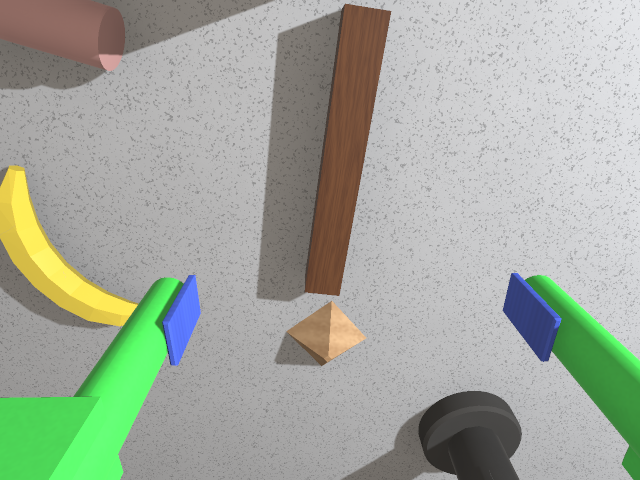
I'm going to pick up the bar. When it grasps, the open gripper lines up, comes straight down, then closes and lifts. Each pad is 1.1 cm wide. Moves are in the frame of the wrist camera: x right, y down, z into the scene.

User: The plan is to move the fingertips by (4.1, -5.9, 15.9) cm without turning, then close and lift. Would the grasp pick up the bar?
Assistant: No
